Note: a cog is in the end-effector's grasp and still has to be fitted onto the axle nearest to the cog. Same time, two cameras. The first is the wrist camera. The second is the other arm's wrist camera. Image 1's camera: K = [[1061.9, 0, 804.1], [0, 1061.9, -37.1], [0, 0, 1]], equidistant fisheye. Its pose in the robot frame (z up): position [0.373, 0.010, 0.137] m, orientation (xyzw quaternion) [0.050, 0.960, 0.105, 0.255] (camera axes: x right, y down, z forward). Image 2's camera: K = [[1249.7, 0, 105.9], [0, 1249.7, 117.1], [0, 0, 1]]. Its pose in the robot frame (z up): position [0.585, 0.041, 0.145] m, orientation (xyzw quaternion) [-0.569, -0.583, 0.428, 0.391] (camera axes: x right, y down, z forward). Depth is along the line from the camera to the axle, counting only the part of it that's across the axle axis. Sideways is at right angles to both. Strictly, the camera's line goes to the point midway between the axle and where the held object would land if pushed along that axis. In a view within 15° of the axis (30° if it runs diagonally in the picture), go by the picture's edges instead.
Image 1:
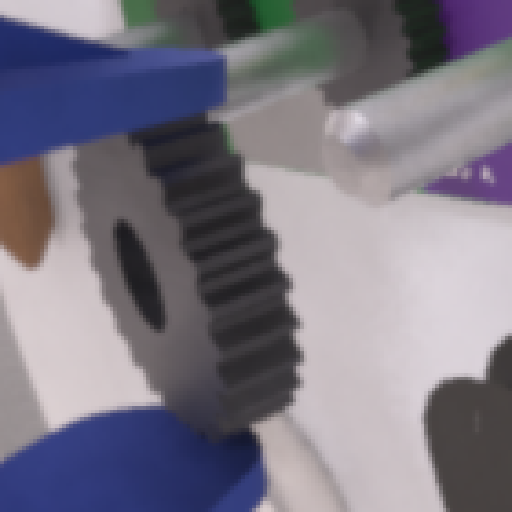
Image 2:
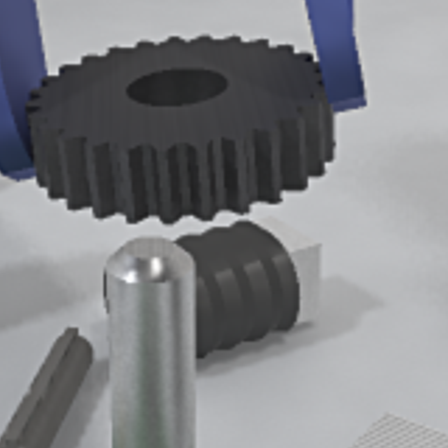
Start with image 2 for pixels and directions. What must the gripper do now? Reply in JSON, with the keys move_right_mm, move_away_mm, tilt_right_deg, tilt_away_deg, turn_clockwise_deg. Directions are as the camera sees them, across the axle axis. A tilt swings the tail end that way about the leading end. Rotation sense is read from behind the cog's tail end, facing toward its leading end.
{"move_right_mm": -3.9, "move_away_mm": 5.5, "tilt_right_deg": 4, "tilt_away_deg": 3, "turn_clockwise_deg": 0}
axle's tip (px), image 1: [341, 166]
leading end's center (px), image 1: [211, 250]
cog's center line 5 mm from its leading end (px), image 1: [164, 267]
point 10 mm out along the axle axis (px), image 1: [256, 205]
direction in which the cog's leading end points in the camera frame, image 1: [0.54, -0.15, 0.83]
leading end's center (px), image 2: [183, 154]
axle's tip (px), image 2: [149, 247]
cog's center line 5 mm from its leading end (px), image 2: [179, 110]
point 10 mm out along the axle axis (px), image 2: [147, 165]
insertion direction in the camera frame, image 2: [0.03, 0.94, 0.33]
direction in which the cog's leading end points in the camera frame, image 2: [0.11, 0.92, 0.38]
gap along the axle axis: 13.3 mm
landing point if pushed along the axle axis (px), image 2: [184, 268]
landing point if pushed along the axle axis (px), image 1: [321, 198]

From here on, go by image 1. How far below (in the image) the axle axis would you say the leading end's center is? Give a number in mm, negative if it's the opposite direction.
1.9

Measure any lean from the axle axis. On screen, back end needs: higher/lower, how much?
Lower, 5°

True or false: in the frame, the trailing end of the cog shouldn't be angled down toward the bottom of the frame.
False
